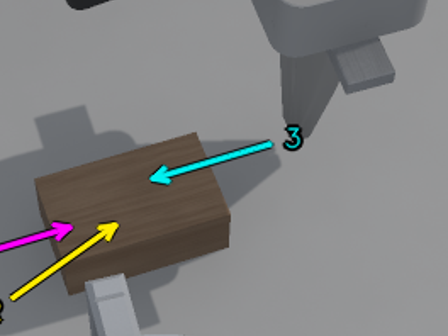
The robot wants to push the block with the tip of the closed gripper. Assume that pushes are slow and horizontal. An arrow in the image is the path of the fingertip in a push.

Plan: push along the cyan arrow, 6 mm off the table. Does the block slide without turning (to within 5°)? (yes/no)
no

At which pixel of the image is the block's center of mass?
(132, 213)

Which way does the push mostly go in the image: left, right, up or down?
left

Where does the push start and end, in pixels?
From (269, 144) to (153, 178)
